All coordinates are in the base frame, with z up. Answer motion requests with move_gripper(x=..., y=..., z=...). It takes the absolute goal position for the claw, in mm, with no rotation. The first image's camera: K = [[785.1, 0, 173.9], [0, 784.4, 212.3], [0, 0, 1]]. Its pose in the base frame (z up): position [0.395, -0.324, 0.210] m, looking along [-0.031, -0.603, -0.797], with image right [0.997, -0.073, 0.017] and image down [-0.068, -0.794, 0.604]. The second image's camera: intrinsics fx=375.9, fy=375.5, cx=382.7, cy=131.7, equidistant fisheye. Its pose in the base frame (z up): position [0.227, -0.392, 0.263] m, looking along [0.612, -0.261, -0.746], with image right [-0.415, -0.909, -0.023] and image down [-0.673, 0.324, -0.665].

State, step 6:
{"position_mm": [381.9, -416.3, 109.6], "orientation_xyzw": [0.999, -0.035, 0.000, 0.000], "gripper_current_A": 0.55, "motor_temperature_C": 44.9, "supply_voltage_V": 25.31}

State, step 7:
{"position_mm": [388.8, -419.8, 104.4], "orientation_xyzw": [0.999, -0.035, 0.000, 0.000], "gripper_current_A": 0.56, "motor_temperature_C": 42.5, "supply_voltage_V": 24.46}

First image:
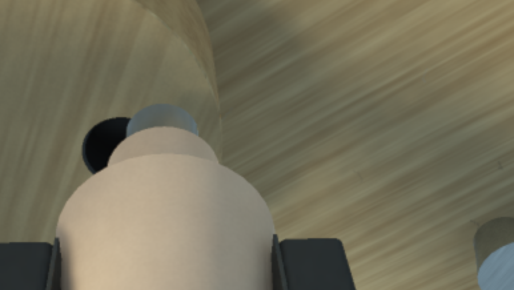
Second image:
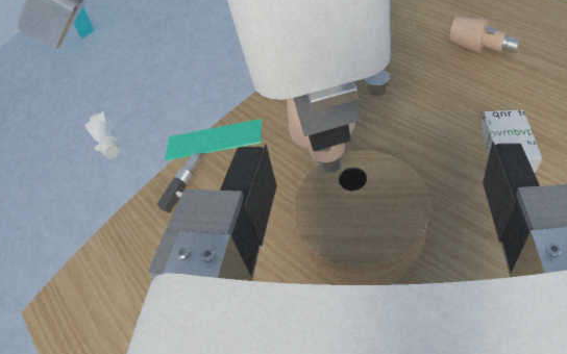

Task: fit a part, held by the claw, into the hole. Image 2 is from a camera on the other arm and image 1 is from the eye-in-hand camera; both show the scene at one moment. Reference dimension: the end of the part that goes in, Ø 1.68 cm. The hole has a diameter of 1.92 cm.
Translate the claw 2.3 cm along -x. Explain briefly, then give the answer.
Now at [388.8, -419.8, 104.4]
Move by [-23.0, 0.0, 0.0]
x: 388.8 - 23.0 = 365.8
y: -419.8 + 0.0 = -419.8
z: 104.4 + 0.0 = 104.4
Answer: move_gripper(x=365.8, y=-419.8, z=104.4)

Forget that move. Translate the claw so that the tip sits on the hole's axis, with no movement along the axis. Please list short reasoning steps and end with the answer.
Now at [388.8, -419.8, 104.4]
Move by [-11.0, -11.5, 0.0]
x: 388.8 - 11.0 = 377.8
y: -419.8 - 11.5 = -431.3
z: 104.4 + 0.0 = 104.4
Answer: move_gripper(x=377.8, y=-431.3, z=104.4)

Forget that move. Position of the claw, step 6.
[381.9, -416.3, 109.6]
